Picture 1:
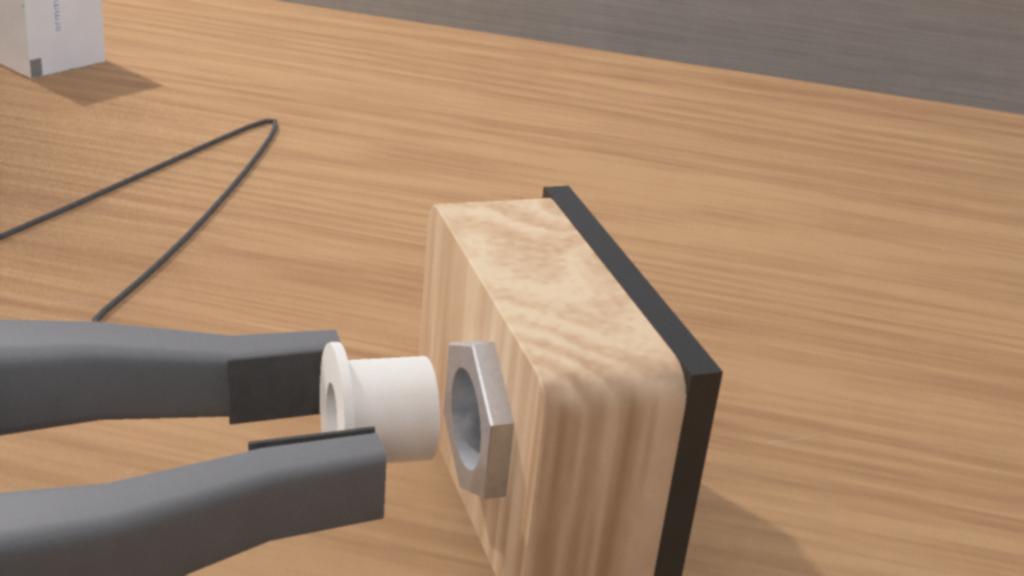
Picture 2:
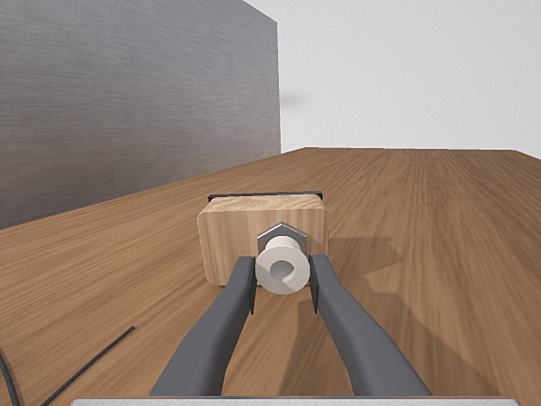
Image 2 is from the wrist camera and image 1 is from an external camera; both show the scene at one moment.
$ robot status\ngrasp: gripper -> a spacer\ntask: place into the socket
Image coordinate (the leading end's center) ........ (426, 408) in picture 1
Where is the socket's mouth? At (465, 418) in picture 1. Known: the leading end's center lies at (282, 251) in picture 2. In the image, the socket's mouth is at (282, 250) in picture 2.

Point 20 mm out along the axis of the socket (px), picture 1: (373, 428)
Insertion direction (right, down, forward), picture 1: [0.95, -0.07, 0.31]
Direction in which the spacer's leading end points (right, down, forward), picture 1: [0.95, -0.03, 0.30]
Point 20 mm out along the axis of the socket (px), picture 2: (282, 268)
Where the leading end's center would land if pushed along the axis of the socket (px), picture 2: (282, 244)
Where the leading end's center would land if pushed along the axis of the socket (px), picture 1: (467, 404)
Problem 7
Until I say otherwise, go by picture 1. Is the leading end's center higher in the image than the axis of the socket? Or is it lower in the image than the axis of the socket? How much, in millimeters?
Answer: Higher, 3.0 mm
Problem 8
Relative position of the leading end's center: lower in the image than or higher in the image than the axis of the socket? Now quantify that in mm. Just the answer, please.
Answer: Higher, 3.0 mm
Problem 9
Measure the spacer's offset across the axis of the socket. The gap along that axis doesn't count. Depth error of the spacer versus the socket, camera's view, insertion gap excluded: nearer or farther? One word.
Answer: nearer
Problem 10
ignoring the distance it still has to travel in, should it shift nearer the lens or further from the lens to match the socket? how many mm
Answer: further from the lens, 2.5 mm
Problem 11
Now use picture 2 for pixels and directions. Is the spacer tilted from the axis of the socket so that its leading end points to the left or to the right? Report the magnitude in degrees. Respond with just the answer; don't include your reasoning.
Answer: Right, 2°
